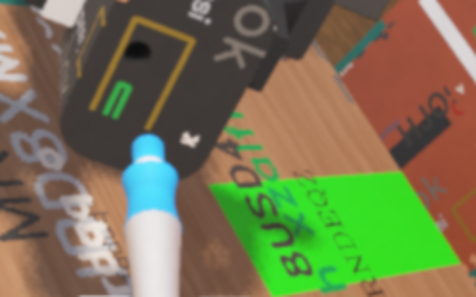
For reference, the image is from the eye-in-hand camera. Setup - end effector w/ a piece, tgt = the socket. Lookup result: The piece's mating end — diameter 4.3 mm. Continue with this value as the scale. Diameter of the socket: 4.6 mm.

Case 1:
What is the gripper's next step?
Swing the piece's back end 10 degrees toward the camera, pivoting on its tip. Move the piece 1.3 mm away from the camera. Then push it straight in.
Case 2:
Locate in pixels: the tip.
(147, 146)
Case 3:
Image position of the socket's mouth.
(137, 53)
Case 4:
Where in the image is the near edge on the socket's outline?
(136, 41)
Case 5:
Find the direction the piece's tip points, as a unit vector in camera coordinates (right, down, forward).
[-0.06, -0.71, 0.70]
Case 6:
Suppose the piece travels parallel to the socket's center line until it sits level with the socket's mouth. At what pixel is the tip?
(137, 46)
